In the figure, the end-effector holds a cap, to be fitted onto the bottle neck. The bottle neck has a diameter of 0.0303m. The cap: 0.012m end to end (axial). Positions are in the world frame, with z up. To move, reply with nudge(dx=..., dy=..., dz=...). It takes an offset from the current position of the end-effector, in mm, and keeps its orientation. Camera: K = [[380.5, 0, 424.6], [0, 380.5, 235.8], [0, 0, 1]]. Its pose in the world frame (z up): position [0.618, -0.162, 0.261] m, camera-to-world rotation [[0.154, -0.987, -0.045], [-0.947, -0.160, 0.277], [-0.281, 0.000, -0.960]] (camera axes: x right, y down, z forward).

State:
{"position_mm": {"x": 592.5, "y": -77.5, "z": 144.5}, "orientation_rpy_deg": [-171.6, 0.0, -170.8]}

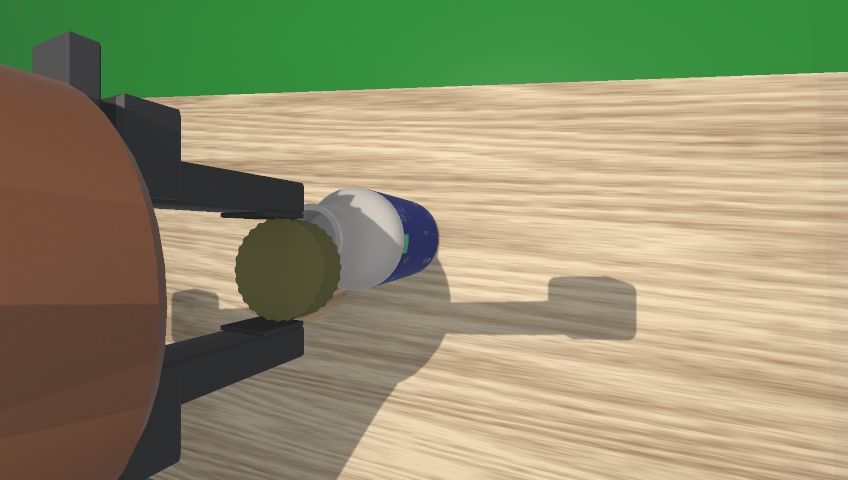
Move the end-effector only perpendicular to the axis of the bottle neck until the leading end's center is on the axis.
nudge(dx=9.6, dy=6.8, dz=0.0)
